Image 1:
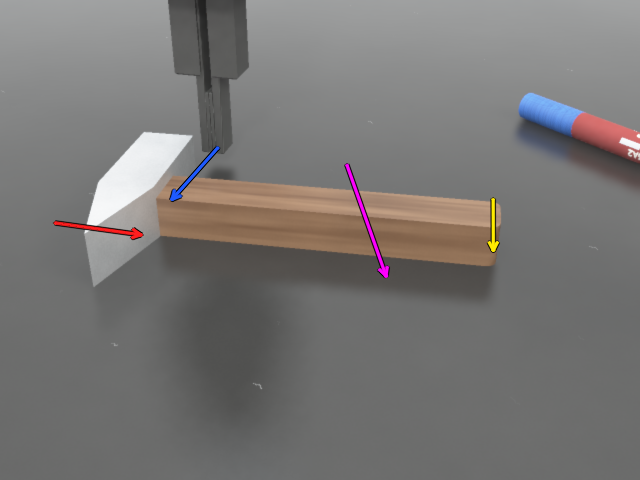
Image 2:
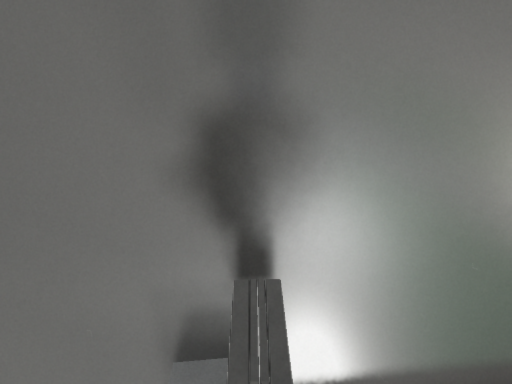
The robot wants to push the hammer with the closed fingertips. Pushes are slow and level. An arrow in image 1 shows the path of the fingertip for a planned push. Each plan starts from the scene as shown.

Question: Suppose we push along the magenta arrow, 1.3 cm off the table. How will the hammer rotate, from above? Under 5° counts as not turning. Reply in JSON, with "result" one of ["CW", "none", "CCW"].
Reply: {"result": "CW"}

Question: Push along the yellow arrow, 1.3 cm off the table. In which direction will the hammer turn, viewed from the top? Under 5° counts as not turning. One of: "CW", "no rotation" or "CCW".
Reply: CW
